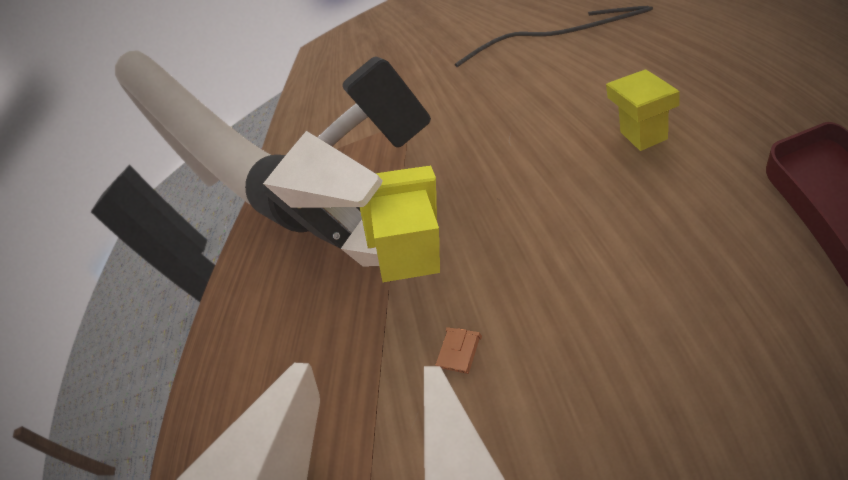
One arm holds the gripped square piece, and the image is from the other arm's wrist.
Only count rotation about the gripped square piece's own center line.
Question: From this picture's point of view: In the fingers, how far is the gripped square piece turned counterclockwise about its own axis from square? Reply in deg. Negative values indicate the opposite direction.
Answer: -31
